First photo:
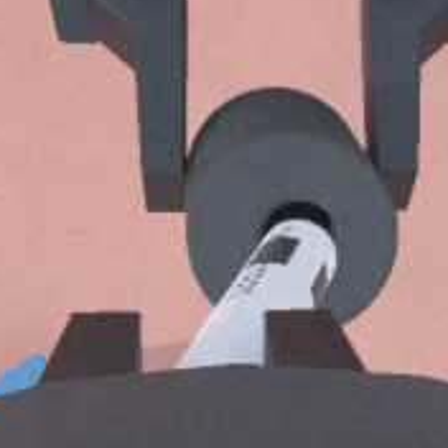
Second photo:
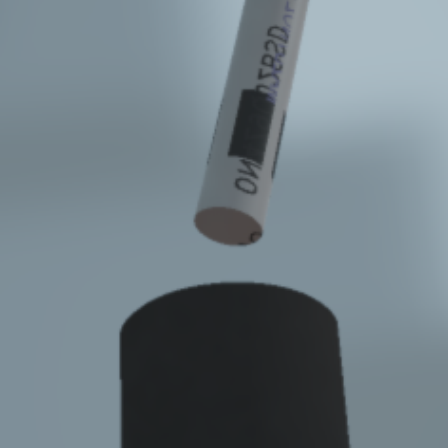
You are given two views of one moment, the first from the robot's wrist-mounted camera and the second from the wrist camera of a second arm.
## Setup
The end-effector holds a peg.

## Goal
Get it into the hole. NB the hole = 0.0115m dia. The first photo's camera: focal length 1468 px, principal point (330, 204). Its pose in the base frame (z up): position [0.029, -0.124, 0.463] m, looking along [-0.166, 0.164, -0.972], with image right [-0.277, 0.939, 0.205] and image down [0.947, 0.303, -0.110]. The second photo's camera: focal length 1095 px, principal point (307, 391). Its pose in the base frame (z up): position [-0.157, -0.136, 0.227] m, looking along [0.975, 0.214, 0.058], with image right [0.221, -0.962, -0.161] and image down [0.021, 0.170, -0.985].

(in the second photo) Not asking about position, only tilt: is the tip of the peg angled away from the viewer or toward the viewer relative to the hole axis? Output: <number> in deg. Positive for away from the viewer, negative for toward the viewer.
-1
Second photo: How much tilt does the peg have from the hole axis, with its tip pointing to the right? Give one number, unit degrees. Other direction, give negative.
-13
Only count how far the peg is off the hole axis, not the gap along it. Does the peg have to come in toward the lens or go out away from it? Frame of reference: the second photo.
out
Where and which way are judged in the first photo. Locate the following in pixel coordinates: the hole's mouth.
(299, 239)
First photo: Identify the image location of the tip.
(298, 257)
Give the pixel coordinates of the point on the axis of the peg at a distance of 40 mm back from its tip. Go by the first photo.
(244, 350)
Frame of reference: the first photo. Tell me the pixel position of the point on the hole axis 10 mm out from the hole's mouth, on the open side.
(305, 256)
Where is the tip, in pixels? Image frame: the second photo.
(228, 227)
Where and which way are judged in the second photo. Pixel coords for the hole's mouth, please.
(223, 332)
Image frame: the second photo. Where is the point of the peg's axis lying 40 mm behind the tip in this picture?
(271, 26)
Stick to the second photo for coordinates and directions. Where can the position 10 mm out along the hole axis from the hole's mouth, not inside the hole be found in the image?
(220, 273)
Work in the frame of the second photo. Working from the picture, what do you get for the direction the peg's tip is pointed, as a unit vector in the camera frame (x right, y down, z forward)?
[-0.15, 0.90, -0.41]
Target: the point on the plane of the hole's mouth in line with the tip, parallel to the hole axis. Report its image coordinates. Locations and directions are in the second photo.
(233, 327)
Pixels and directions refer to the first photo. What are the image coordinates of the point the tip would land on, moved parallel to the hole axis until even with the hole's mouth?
(289, 228)
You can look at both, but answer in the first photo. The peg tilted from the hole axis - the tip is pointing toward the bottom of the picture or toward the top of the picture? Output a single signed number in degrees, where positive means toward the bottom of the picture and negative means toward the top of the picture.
0
